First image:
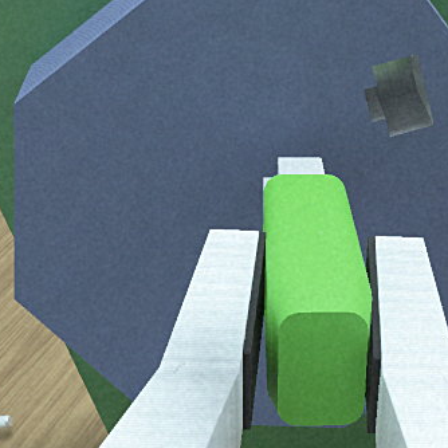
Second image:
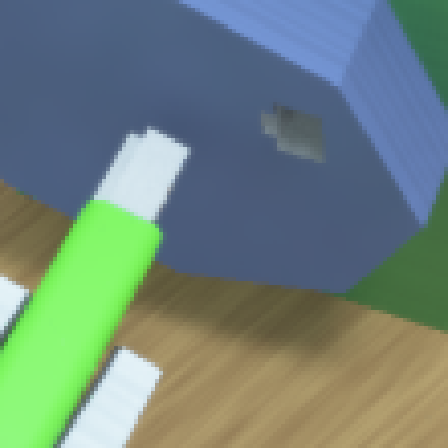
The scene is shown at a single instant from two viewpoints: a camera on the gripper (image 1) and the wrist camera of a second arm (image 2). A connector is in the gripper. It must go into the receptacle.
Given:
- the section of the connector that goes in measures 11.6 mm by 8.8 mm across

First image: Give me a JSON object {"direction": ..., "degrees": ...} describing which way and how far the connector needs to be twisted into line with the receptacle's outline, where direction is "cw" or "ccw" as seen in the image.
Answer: {"direction": "ccw", "degrees": 17}
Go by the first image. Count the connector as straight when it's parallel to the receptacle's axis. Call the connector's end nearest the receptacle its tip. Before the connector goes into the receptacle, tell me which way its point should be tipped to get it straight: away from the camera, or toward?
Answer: Toward
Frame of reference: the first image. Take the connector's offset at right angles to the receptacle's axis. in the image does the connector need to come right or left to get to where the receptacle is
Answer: right
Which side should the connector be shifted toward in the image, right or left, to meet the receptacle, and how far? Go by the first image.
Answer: Right, 19.9 mm
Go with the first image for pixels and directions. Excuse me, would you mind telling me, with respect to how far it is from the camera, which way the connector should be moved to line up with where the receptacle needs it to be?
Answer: Nearer the camera
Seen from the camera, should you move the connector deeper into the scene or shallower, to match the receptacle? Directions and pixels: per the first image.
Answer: Shallower
